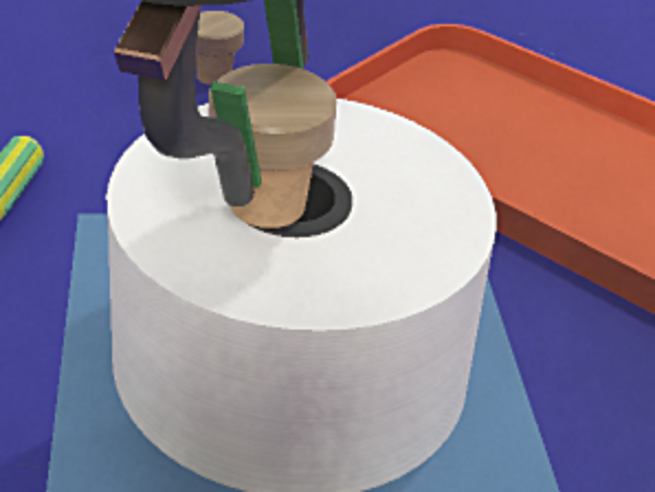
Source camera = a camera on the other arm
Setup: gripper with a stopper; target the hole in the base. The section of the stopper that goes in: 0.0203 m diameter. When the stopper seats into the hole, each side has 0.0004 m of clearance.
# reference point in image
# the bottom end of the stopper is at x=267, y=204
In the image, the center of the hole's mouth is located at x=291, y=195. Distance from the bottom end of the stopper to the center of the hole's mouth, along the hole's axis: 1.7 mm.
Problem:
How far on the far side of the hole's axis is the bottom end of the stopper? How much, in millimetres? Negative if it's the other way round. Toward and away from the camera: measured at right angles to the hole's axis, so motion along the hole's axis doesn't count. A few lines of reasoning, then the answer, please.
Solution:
Tip at x=267, y=204, hole at x=291, y=195
Gap along the axis ≈ 1.7 mm
Pushed straight in, it lands at x=266, y=210
Its miss has a component of 16.5 px towards the camera
Scale that way ≈ 2.55 px/mm
Offset = 16.5 / 2.55 = 6.5 mm
Final answer: -6.5
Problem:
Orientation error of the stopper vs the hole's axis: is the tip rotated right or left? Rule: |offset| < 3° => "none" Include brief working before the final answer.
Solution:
Tip at x=267, y=204
30 mm back along its center line: x=272, y=96
If it were straight, that would be at x=272, y=96
The difference has a component of 0.2 px left
At about 4.53 px/mm, that's 0.2 / 4.53 = 0.0 mm
Its top leans asin(0.0 / 30) = 0° that way
Final answer: none
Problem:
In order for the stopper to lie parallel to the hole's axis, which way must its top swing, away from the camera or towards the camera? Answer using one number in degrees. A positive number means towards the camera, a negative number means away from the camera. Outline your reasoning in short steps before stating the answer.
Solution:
Tip at x=267, y=204
30 mm back along its center line: x=272, y=96
If it were straight, that would be at x=272, y=96
The difference has a component of 0.0 px away from the camera
At about 2.39 px/mm, that's 0.0 / 2.39 = 0.0 mm
Its top leans asin(0.0 / 30) = 0° that way
Final answer: 0
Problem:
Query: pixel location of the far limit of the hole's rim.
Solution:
x=292, y=169
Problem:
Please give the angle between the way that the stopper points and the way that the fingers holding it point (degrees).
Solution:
20
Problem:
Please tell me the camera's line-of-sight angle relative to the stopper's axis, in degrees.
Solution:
53
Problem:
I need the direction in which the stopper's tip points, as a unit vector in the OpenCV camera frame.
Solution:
[0.00, 0.86, 0.52]
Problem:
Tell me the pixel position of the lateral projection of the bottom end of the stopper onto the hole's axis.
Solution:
x=291, y=189
